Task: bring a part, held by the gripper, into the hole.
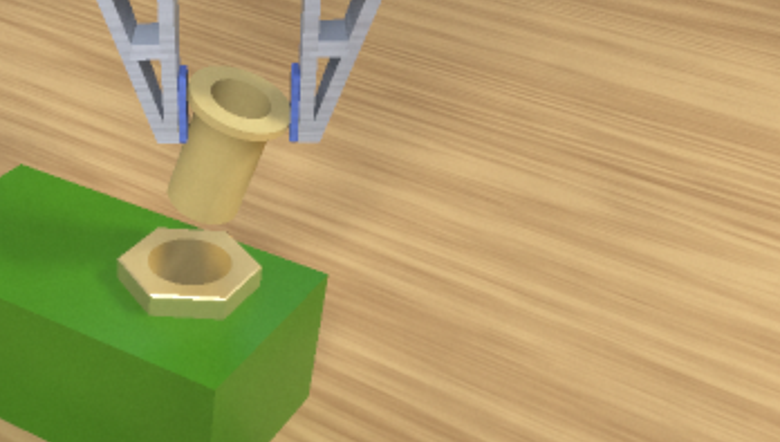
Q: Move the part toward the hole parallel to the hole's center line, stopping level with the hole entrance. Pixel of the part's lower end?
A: (200, 236)

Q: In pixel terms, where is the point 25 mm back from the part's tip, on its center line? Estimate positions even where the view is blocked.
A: (237, 107)

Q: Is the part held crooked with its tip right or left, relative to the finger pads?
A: Left

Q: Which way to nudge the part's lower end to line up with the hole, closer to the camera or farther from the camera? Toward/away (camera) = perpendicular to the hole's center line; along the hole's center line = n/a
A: Closer

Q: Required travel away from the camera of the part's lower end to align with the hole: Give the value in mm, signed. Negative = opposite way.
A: -11.0

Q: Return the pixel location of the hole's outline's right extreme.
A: (232, 263)

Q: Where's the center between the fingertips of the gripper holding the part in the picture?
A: (238, 135)

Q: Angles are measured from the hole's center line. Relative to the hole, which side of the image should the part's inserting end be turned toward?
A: Right

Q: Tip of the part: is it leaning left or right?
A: Left.

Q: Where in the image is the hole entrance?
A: (189, 261)

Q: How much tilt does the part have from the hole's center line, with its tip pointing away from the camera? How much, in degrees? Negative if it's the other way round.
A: 8

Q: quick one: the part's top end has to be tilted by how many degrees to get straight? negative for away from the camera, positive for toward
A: -8°

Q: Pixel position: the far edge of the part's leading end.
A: (205, 177)

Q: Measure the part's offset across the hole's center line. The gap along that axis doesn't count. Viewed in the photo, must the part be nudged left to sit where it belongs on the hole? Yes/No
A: Yes

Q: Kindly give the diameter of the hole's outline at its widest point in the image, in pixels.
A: 84 px

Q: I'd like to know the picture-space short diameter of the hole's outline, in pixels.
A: 46 px
